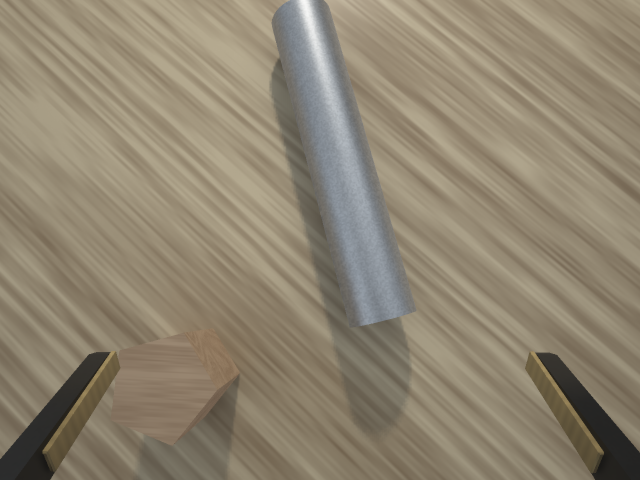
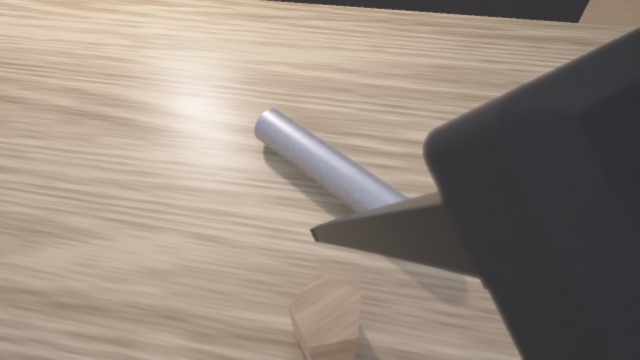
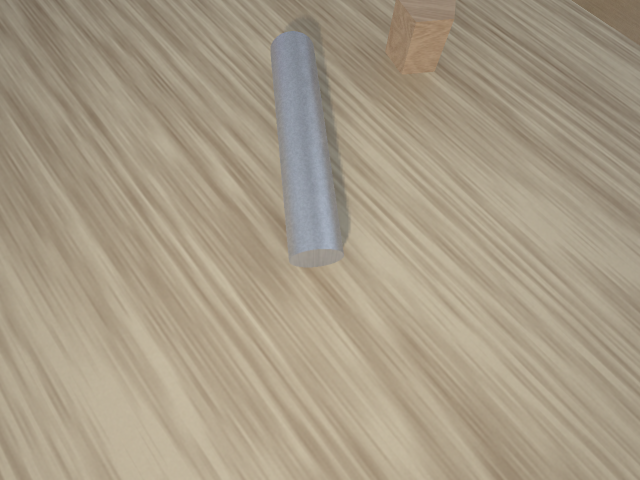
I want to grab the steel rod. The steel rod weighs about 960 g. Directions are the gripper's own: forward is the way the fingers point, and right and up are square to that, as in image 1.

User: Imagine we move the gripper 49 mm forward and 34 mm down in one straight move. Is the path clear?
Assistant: No

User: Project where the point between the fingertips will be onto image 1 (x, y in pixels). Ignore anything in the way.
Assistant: [322, 342]

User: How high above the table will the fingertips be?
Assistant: 37 mm

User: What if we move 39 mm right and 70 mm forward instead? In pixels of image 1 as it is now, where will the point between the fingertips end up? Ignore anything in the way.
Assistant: [416, 243]

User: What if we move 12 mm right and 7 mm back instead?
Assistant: [369, 379]

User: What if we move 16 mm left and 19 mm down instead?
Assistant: [264, 412]

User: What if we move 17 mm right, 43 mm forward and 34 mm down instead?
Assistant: [366, 353]

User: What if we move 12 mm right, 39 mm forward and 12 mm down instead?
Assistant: [356, 312]

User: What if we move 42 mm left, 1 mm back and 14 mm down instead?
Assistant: [170, 402]

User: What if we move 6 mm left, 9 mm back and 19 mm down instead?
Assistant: [298, 439]
